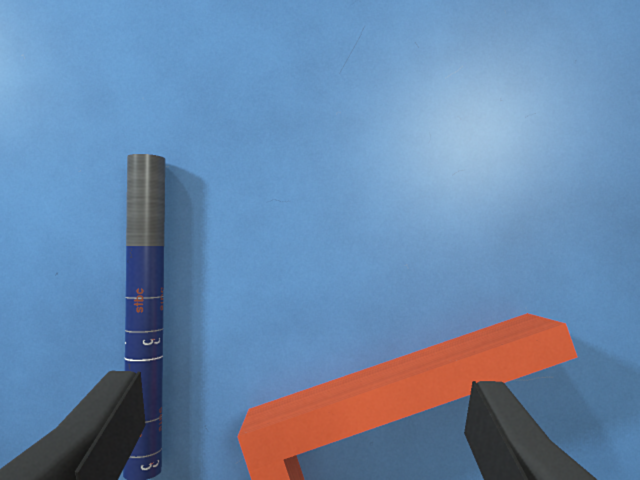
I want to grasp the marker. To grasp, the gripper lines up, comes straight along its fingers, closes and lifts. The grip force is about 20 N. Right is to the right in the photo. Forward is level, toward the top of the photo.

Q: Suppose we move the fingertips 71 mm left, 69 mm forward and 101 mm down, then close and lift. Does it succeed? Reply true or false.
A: false
